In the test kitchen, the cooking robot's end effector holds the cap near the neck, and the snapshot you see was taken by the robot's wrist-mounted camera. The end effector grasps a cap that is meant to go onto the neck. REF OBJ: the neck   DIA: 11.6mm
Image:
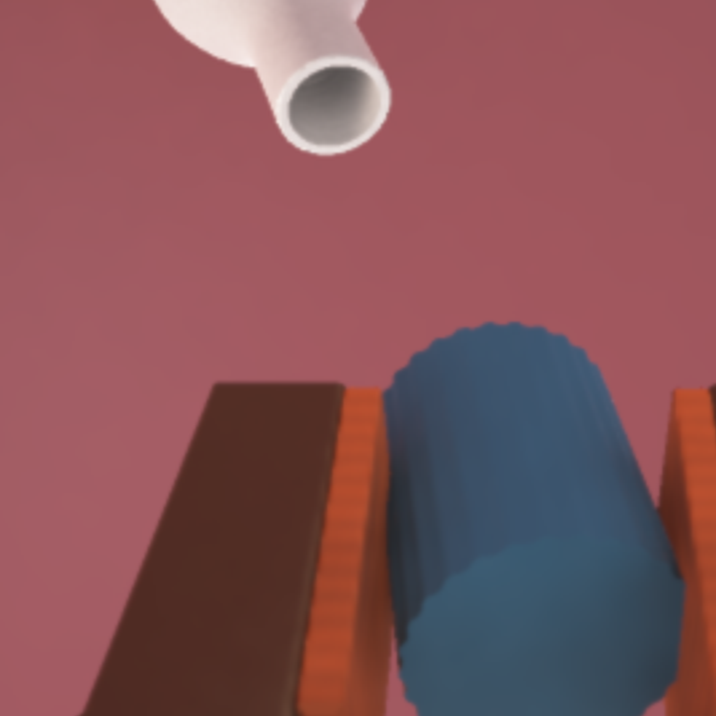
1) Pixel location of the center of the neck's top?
(335, 106)

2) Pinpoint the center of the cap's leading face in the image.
(493, 422)

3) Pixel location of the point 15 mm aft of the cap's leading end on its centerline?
(529, 568)

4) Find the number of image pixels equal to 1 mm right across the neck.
10.1

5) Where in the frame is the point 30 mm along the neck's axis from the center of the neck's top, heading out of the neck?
(428, 301)

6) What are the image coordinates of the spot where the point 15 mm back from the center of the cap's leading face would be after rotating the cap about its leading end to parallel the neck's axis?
(575, 590)

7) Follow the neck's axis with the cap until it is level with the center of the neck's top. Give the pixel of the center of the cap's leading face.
(338, 102)

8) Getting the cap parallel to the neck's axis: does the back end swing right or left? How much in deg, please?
7.5° right

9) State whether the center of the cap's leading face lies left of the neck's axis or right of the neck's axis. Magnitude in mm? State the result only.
0.5 mm right

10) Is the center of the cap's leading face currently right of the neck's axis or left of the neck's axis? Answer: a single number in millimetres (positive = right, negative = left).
0.5

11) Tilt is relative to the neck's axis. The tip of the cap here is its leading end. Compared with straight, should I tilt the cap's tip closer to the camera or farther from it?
Closer to the camera.
